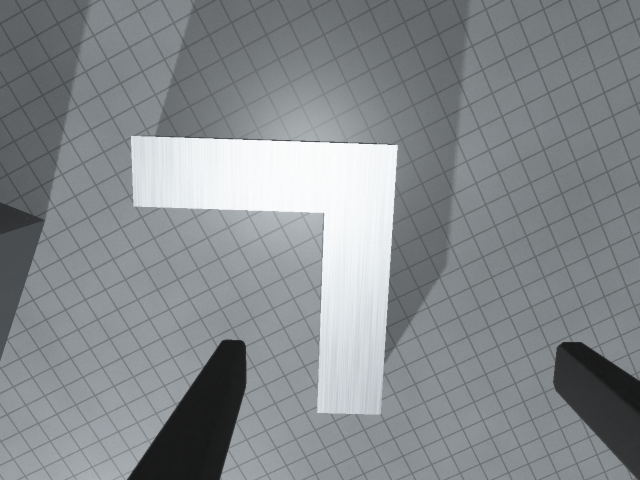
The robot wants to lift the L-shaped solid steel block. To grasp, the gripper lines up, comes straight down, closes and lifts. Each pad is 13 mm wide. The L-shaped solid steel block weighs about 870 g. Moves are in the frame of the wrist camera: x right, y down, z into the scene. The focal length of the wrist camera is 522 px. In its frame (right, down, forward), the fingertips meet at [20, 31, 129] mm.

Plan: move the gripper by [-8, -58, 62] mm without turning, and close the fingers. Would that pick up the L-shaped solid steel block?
No.

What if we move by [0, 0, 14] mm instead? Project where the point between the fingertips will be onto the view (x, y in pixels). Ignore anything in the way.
[392, 351]

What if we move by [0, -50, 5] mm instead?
[398, 164]

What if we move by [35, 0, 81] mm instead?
[458, 316]

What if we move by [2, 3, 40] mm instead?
[387, 344]
